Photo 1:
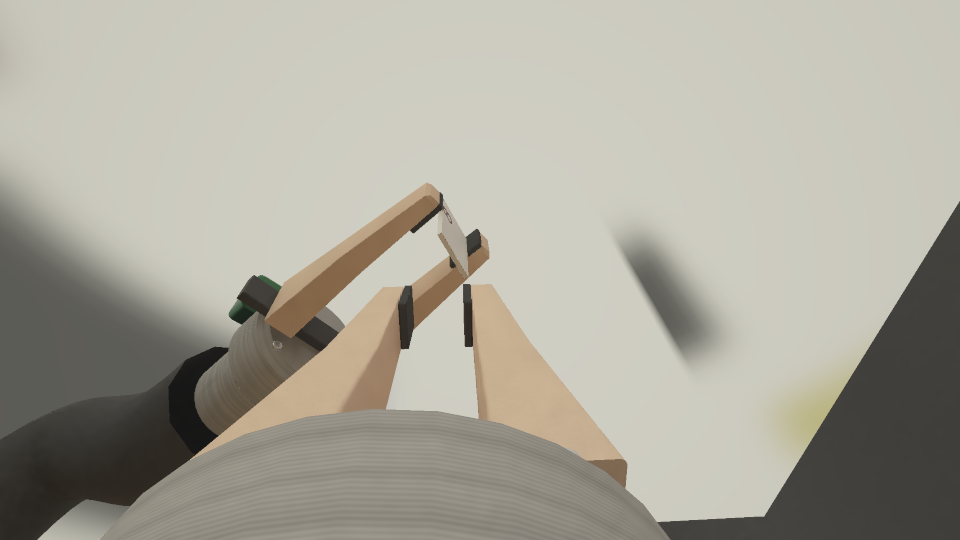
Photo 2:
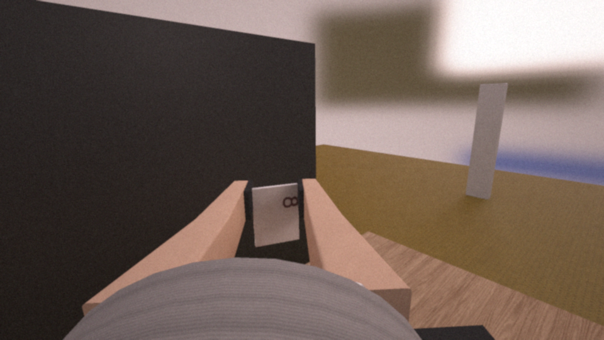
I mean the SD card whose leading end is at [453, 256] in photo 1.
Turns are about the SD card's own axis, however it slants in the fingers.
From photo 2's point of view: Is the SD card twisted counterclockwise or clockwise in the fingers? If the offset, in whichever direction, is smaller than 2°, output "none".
Counterclockwise

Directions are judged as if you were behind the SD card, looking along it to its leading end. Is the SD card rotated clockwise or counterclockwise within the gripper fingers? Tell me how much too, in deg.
Counterclockwise, 15.7°

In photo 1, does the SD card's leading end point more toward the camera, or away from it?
Toward
